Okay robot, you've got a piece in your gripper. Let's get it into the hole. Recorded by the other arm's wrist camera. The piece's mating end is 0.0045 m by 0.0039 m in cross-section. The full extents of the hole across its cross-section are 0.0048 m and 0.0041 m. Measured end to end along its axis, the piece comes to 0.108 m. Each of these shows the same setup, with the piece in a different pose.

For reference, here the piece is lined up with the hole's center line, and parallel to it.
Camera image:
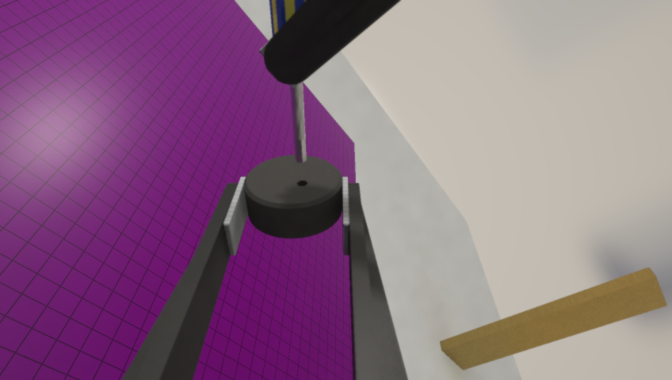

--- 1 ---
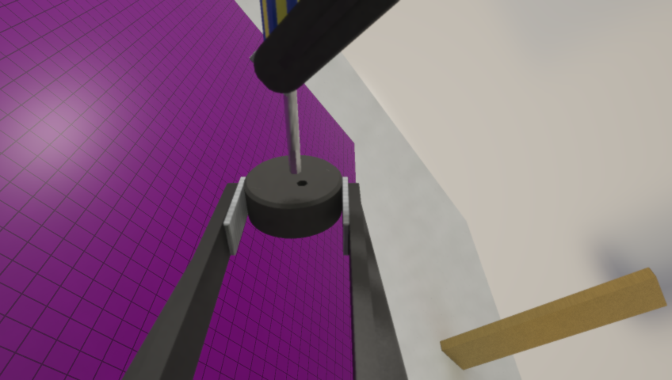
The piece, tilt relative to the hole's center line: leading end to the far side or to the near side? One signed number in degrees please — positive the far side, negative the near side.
0.0
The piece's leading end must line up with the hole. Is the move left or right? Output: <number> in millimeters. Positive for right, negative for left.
2.3
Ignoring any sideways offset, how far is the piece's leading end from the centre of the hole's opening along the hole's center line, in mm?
11.0 mm

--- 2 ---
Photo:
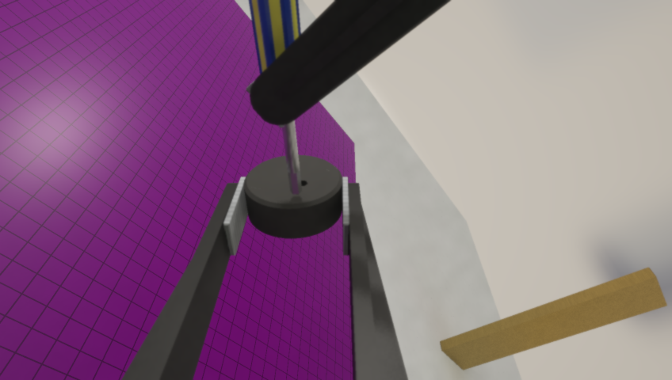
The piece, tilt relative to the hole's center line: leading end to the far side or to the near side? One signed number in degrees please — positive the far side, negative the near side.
4.0
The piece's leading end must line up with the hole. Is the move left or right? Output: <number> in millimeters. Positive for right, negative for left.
2.5
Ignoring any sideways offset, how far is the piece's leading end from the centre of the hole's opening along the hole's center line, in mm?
2.7 mm

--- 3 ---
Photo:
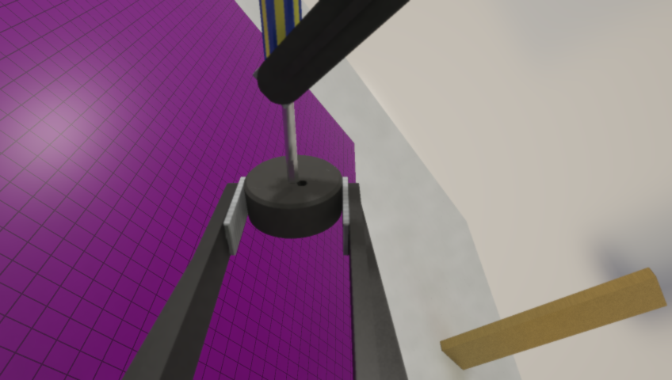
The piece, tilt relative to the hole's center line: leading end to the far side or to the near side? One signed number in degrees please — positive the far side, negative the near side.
-6.2
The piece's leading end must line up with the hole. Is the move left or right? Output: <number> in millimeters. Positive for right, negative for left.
3.6
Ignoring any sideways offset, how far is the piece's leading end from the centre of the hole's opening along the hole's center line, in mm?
1.8 mm

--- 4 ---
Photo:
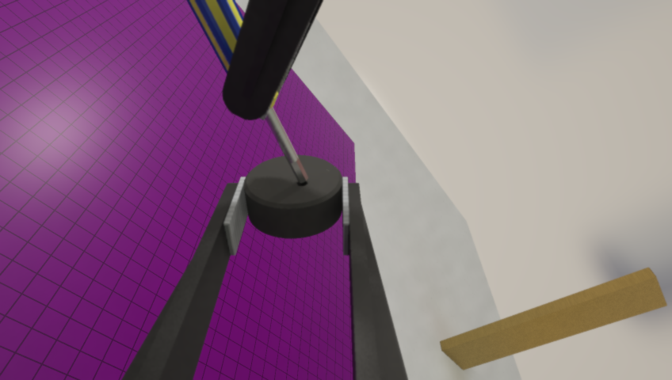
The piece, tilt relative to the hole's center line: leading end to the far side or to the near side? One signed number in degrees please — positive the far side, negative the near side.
-3.2
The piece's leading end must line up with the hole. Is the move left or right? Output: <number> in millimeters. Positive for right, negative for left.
-0.7
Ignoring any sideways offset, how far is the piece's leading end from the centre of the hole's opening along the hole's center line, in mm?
0.8 mm

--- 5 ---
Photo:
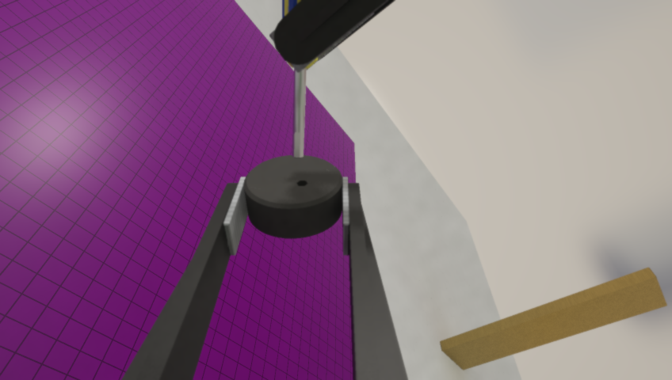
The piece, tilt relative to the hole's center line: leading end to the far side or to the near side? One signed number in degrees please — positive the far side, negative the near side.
-13.8
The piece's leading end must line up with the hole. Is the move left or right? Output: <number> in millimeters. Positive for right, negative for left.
1.1
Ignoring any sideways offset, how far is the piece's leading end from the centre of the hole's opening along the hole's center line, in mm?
11.9 mm

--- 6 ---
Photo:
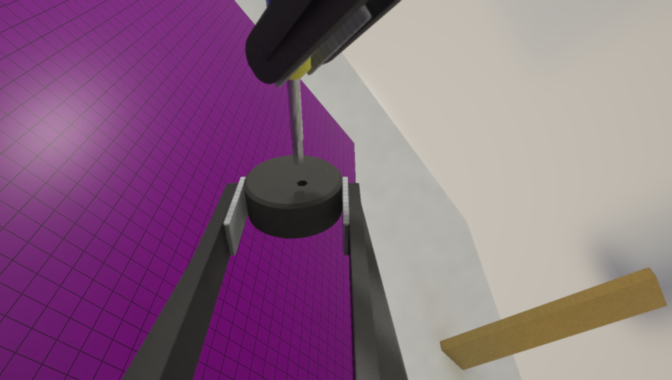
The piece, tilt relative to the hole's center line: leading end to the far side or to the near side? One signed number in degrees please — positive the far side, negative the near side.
0.5
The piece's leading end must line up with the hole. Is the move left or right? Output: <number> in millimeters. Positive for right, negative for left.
0.9
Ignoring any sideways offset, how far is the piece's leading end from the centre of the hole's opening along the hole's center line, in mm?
11.7 mm

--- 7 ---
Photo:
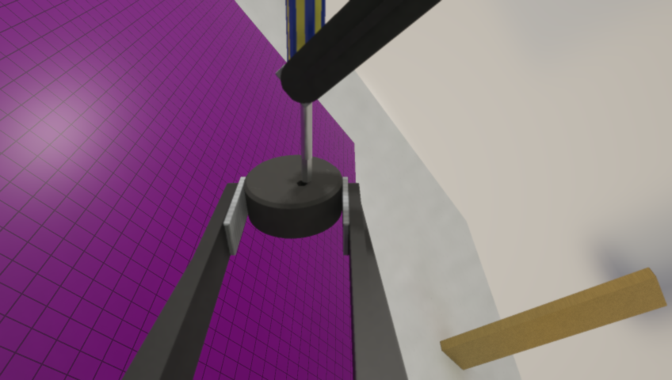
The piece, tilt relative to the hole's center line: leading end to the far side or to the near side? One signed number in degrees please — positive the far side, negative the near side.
-8.1
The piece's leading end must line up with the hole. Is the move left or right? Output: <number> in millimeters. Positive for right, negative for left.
-1.9
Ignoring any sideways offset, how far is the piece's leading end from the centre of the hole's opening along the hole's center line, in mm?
0.4 mm
